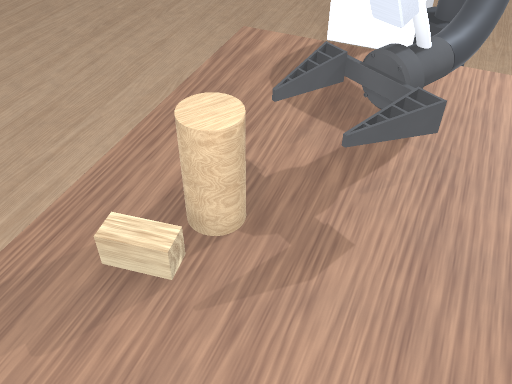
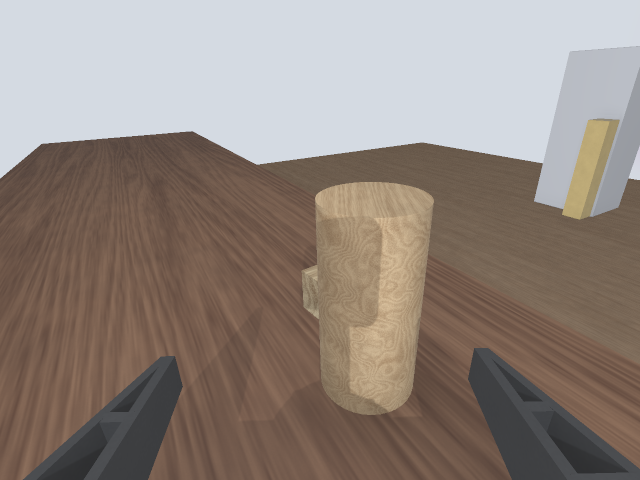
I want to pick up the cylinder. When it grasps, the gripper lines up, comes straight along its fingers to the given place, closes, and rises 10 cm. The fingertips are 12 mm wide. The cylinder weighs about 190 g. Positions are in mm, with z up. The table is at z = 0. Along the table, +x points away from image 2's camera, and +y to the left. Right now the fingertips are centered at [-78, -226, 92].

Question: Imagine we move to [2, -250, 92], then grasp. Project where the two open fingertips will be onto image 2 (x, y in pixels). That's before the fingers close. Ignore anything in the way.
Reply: [284, 252] and [458, 247]

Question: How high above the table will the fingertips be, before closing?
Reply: 92 mm

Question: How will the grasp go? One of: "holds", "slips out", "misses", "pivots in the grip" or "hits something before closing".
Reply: holds

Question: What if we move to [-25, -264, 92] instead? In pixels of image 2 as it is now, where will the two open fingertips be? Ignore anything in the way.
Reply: [309, 279] and [512, 274]

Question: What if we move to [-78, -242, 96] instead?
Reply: [229, 359] and [527, 351]
